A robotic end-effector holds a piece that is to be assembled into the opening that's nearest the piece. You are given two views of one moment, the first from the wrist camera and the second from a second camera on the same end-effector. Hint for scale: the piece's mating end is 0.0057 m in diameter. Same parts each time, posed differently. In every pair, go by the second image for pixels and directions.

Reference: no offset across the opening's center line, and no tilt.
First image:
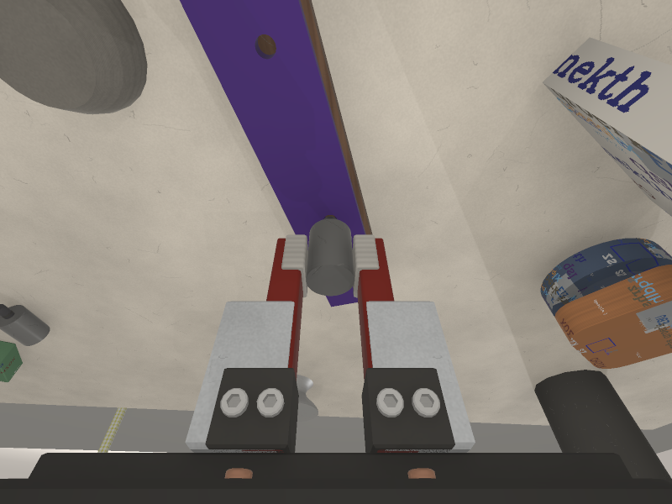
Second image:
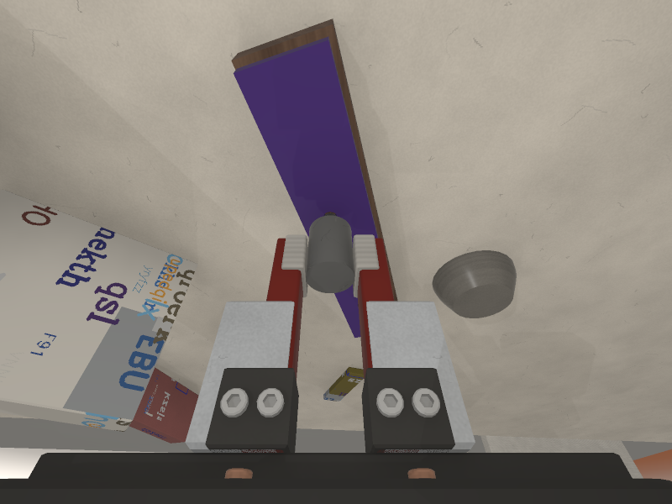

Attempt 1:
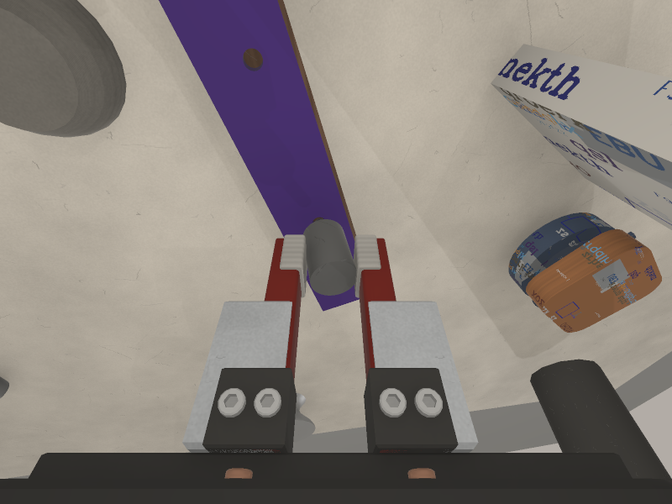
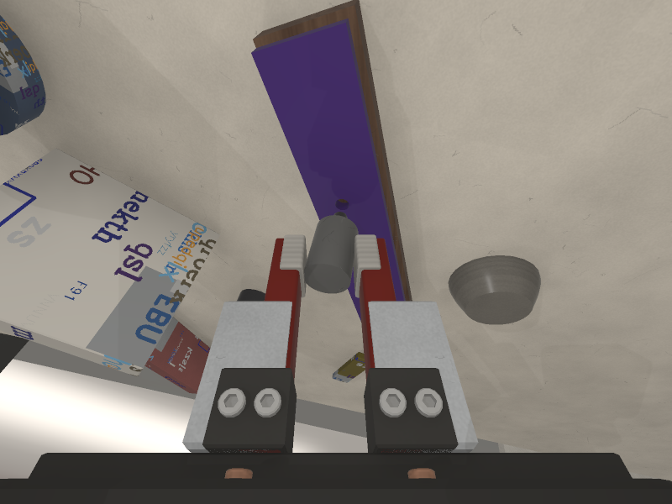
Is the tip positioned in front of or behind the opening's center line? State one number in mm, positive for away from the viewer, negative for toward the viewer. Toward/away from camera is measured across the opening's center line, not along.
2.7
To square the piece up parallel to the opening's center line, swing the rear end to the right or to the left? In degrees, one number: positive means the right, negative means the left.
0
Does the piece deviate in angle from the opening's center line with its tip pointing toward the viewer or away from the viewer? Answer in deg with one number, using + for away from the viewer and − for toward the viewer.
0
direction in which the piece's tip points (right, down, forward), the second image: [0.17, -0.73, 0.66]

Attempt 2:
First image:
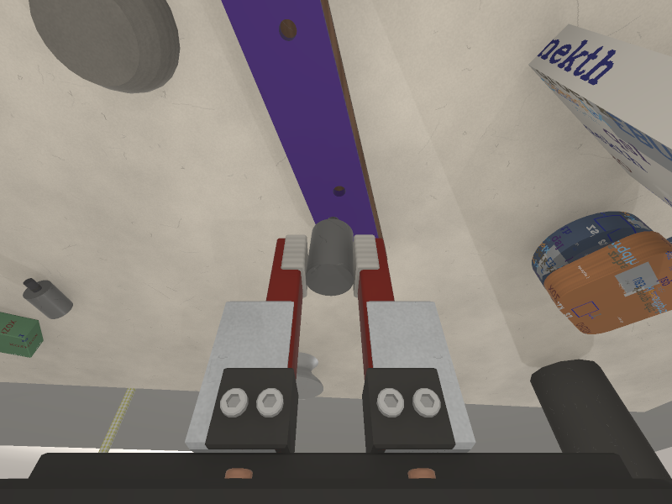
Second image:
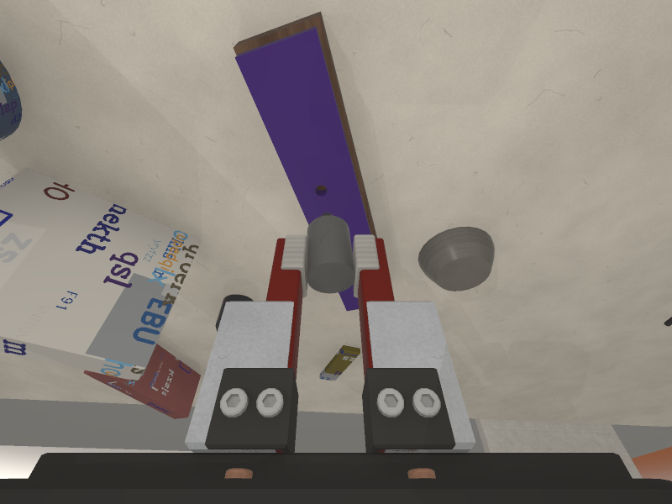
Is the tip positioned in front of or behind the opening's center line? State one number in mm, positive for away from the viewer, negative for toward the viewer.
-1.0
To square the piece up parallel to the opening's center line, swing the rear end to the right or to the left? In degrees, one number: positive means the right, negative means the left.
-3
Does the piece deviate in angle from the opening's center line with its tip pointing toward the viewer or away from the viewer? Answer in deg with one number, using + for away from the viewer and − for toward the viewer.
-1
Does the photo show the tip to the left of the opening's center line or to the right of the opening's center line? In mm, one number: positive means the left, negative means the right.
-2.9
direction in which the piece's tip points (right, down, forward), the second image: [-0.05, -0.71, 0.70]
